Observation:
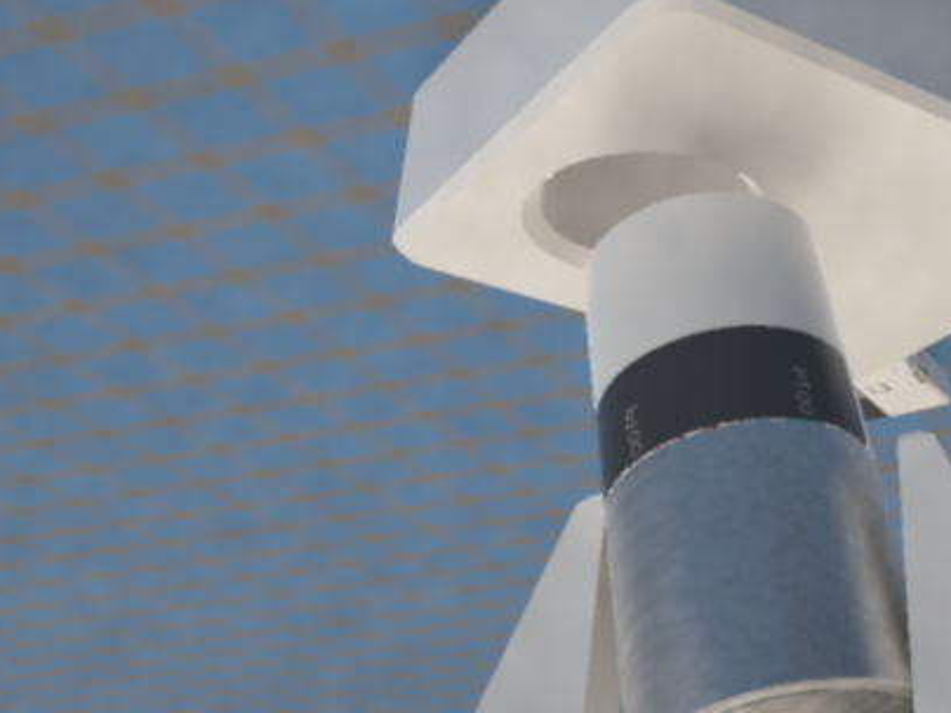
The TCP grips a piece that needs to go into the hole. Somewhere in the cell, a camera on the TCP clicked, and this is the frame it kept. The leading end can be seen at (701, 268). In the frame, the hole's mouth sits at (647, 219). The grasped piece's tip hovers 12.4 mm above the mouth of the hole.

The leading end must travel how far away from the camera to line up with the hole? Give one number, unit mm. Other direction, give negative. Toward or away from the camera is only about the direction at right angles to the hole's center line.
10.9
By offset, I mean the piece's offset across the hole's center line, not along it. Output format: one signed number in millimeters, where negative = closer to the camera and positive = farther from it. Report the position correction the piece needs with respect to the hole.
10.9
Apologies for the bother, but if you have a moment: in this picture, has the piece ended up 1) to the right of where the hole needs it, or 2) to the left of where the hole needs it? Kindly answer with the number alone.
1
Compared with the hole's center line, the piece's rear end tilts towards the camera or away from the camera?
Towards
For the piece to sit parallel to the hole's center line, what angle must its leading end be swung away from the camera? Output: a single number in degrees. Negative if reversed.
-11
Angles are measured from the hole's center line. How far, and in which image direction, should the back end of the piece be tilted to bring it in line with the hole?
7° to the left
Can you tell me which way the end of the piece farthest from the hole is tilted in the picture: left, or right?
Right
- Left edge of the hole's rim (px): (538, 220)
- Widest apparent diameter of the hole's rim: 217 px
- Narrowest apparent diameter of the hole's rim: 109 px
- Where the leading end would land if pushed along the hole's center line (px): (700, 172)
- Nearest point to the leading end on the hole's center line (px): (645, 313)
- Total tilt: 13°
